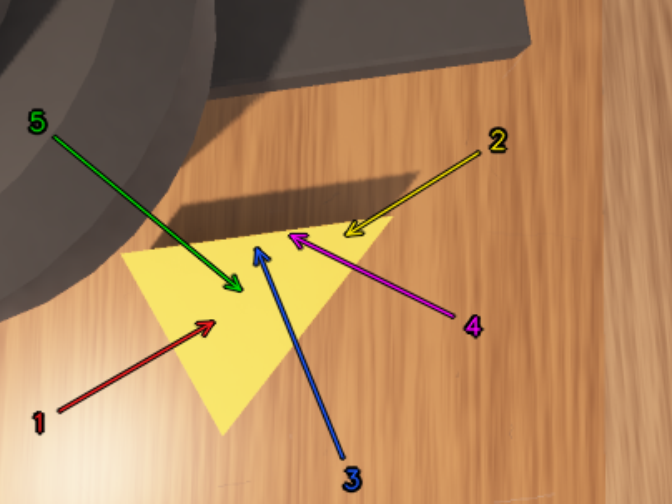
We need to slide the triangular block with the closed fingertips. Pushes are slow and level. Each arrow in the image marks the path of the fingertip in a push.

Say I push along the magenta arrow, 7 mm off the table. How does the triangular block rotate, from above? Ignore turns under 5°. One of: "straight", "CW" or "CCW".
CCW
